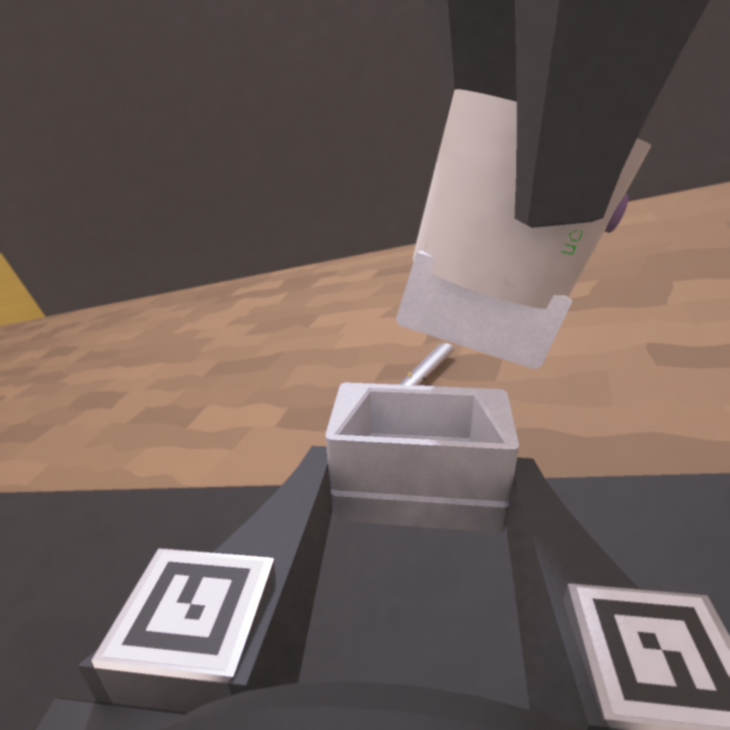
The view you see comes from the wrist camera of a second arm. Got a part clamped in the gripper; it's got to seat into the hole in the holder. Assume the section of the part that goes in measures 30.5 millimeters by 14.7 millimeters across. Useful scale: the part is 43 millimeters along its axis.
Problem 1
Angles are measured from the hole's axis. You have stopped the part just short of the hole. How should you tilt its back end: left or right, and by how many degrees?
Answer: Left, 15°
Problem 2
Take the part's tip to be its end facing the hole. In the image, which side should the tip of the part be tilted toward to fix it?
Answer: Right
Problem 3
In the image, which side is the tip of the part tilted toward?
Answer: Left
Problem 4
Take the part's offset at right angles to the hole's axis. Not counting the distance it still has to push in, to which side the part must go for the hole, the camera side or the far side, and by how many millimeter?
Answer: To the camera side, 14.6 mm.
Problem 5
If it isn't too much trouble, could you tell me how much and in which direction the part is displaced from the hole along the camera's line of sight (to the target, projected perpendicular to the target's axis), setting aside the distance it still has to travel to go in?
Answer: 14.6 mm away from the camera
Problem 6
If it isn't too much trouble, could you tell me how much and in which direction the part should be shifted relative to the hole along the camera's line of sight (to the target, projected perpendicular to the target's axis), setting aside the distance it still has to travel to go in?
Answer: 14.6 mm toward the camera
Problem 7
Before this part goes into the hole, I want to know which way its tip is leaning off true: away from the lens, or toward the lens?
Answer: Toward the lens
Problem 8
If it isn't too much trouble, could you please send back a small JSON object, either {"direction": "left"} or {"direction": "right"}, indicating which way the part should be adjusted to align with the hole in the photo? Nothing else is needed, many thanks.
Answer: {"direction": "left"}
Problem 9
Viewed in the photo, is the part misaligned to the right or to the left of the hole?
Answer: Right
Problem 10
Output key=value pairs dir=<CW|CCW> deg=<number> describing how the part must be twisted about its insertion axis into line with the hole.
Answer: dir=CCW deg=5
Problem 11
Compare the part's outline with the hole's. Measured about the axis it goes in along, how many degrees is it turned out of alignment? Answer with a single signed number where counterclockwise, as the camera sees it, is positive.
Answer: -5 degrees
